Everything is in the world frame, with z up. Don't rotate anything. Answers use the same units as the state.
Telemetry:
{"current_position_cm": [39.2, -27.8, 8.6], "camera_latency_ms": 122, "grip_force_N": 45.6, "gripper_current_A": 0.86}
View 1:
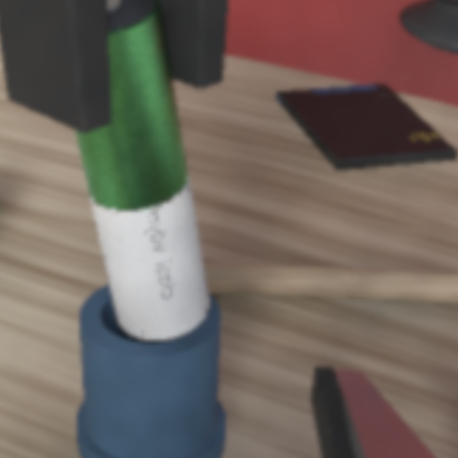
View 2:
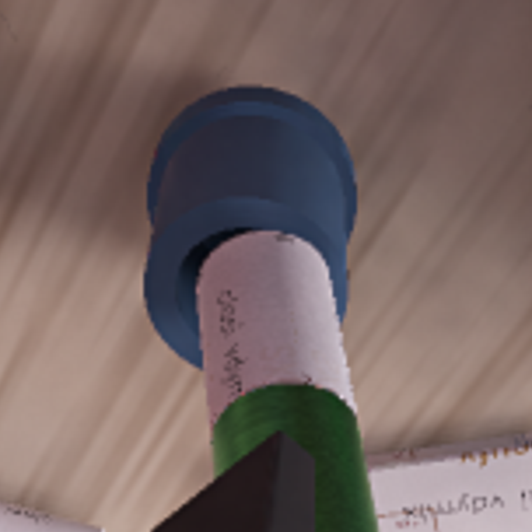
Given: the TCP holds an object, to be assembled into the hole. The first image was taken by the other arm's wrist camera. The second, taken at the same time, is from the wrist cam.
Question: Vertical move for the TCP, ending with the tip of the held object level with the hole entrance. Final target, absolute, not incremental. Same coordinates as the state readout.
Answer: [39.2, -27.8, 8.3]
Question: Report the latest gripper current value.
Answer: 0.86 A
